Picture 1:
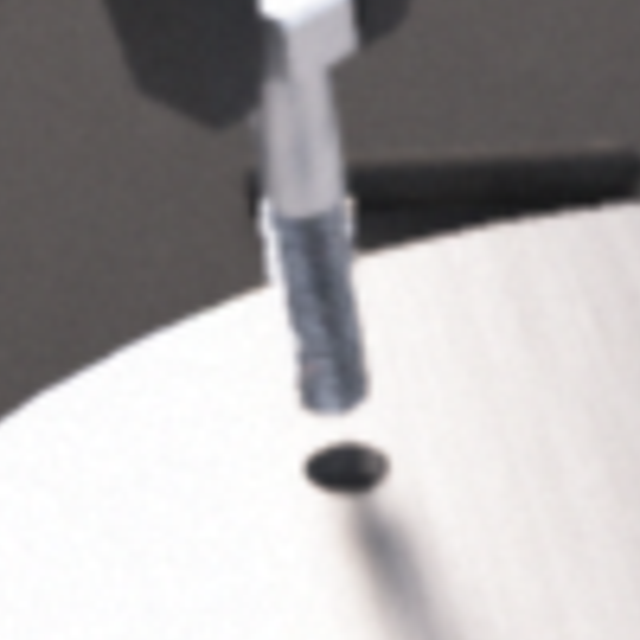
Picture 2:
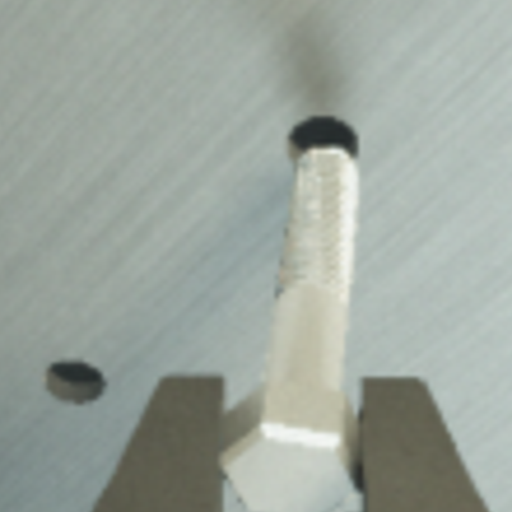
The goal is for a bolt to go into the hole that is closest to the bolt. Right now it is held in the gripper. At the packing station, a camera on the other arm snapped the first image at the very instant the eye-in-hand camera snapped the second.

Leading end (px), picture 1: (332, 396)
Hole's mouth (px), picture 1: (345, 467)
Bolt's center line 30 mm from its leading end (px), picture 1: (283, 51)
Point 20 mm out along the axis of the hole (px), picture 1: (333, 238)
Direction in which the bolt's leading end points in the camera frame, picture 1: [0.10, 0.84, 0.53]
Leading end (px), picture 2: (326, 173)
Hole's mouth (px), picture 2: (322, 145)
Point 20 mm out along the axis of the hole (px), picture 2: (324, 293)
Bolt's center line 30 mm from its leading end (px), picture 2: (297, 420)
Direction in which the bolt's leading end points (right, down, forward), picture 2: [0.07, -0.53, 0.85]
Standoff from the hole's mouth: 5.7 mm
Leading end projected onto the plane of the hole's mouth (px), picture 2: (325, 135)
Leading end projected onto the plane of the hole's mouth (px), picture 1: (336, 459)

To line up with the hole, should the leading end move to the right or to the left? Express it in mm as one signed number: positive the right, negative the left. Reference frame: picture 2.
-0.3

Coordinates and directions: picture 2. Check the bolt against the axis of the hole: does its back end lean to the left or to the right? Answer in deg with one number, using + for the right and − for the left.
-5

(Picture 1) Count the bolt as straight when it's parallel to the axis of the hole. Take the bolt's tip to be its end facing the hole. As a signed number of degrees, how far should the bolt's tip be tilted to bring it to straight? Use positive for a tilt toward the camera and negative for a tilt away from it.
+3°

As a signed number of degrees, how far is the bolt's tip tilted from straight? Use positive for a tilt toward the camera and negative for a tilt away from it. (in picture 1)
-3°
